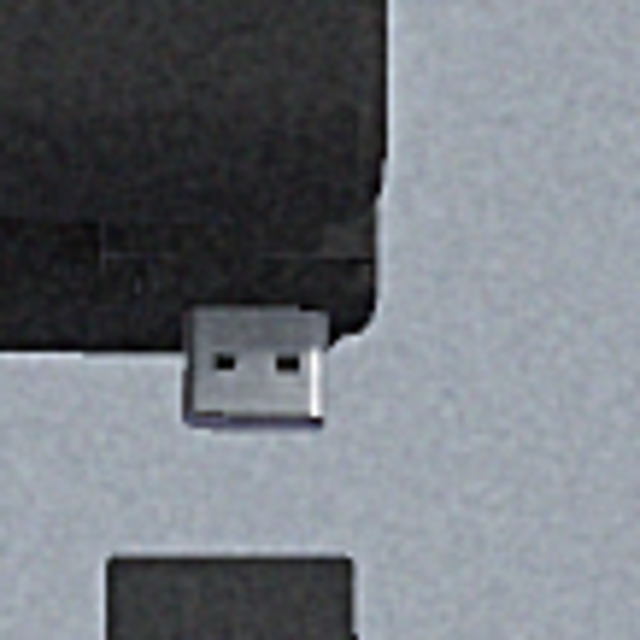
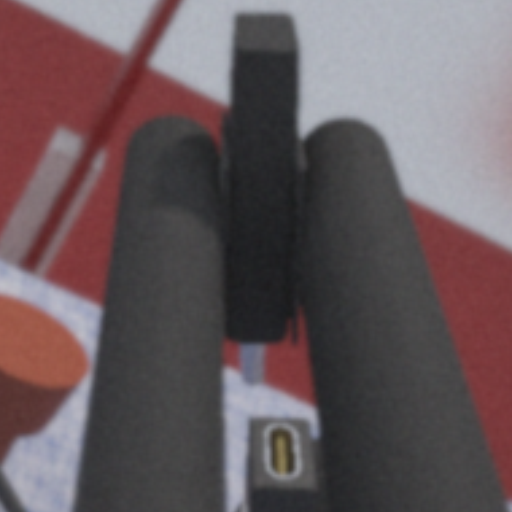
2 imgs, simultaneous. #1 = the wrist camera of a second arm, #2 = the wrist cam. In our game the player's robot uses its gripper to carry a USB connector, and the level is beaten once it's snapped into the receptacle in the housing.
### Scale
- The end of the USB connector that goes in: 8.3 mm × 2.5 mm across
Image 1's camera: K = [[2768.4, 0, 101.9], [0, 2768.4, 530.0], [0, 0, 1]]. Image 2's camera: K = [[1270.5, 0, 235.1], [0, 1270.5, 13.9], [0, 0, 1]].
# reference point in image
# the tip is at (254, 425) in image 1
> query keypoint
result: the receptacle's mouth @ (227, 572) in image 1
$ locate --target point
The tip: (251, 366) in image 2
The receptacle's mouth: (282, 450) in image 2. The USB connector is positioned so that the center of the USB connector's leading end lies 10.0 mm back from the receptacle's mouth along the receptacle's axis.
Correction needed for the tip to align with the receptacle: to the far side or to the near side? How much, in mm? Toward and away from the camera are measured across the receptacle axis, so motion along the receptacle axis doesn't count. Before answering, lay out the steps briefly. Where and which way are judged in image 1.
Image 1: tip at (254, 425), receptacle at (227, 572)
Image 2: tip at (251, 366), receptacle at (282, 450)
Let g be the gap along the axis, d the offset away from image 1's camera, and s the offset to the right in image 1
s ≈ 1.6 mm
In image 1 it looks 8.5 mm out along the axis: 0.96 g - 0.28 d = 8.5
In image 2 it looks -4.4 mm across the axis (right is positive): -1.0 d - 0.05 s = -4.4
Solving: g = 10.1 mm, d = 4.3 mm
Answer: near side, 4.3 mm
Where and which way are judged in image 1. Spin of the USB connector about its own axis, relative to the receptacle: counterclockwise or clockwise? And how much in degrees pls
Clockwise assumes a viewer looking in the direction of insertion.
counterclockwise, 1 degree
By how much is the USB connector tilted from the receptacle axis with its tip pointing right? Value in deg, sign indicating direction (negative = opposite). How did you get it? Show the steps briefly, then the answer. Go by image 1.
Tip at (254, 425)
10 mm back along its center line: (256, 265)
If it were straight, that would be at (251, 263)
The difference has a component of 4.8 px right
At about 17.09 px/mm, that's 4.8 / 17.09 = 0.3 mm
Its back end leans asin(0.3 / 10) = 2° that way, so its tip points left
Answer: -2
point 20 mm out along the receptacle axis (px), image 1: (222, 236)
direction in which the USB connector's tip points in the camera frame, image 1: [-0.03, 0.95, -0.32]
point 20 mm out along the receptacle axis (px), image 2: (295, 302)
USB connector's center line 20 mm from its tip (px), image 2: (258, 209)
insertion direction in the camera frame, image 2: [-0.06, 0.94, 0.33]
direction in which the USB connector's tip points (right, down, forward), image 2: [-0.03, 0.95, 0.30]
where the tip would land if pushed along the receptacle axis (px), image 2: (246, 439)
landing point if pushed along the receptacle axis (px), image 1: (257, 593)
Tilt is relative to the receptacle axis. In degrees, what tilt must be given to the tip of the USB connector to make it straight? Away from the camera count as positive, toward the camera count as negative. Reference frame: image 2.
+2°
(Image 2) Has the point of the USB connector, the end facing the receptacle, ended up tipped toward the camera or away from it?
Toward the camera
